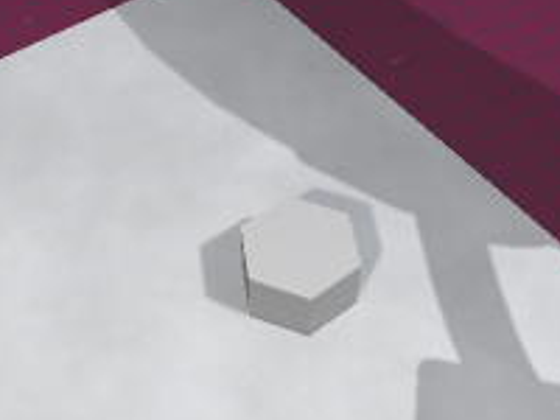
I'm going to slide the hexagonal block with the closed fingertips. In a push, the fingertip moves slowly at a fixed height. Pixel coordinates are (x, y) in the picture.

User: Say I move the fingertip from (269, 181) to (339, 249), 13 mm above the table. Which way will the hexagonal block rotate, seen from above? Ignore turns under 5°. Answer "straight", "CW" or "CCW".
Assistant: CW
